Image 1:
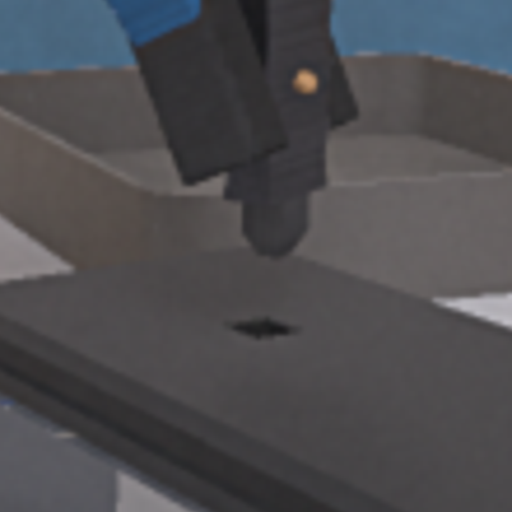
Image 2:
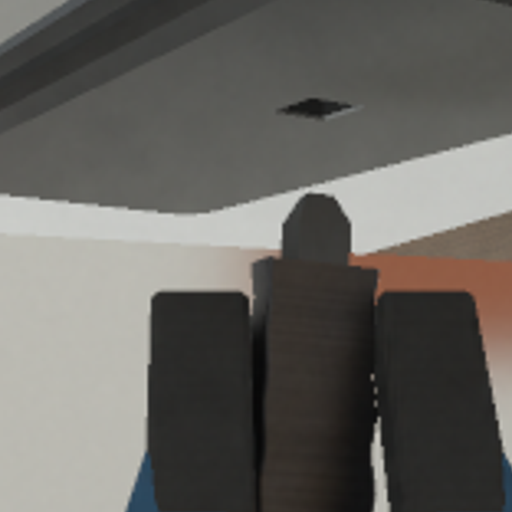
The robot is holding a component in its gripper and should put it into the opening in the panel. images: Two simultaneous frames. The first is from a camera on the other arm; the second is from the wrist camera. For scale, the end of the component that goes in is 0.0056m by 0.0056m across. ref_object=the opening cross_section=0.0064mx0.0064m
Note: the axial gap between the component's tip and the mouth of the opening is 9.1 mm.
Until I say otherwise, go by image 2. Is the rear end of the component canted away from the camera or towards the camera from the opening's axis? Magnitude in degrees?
Towards, 1°

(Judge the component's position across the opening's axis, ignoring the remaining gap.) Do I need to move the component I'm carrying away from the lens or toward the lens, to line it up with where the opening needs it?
I need to move it toward the lens.

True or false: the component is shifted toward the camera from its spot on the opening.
False

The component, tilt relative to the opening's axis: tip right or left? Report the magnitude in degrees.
Right, 4°

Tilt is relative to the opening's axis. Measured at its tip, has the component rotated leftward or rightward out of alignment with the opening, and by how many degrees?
Rightward, 4°

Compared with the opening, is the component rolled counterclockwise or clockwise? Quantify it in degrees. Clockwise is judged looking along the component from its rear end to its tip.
Counterclockwise, 17°

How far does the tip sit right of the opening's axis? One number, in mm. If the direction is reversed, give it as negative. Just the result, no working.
0

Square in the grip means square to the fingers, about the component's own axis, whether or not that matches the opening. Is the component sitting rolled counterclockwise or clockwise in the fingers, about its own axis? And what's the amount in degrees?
Clockwise, 15°

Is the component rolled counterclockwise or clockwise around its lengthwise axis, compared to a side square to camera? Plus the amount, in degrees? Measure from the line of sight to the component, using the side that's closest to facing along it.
Can't tell exactly from this view: somewhere between 33° clockwise and 4° clockwise. A closer look or another angle would help.
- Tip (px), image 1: x=274, y=253
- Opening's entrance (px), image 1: x=263, y=327
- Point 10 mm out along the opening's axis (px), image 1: x=267, y=244
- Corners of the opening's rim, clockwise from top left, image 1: x=225, y=325, x=269, y=318, x=301, y=330, x=257, y=338
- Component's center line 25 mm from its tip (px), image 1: x=278, y=32
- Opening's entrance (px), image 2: x=318, y=109
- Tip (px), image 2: x=317, y=196
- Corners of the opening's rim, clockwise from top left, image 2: x=276, y=111, x=312, y=98, x=360, y=107, x=324, y=119
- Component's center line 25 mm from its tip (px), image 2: x=308, y=452
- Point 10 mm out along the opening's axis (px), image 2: x=321, y=203
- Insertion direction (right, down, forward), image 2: [0.01, -0.93, 0.37]
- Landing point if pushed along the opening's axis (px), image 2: x=314, y=112
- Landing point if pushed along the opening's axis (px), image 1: x=271, y=329

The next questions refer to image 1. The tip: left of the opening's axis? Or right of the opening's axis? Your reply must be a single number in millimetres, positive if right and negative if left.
1

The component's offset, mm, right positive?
1 mm
